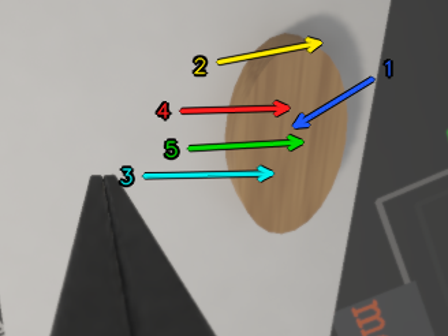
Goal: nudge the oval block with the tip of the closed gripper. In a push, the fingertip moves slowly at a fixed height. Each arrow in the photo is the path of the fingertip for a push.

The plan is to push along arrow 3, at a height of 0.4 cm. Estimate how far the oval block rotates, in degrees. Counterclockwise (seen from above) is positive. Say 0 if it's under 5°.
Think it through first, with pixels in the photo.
The push goes from (145, 176) to (270, 173).
In the photo, it goes mostly right.
The center of mass is at (283, 138). Projected to the push's height, it's at (279, 134).
The push's line passes below the center of mass.
Pushing right, below the center of mass, turns it counterclockwise.
Answer: 25
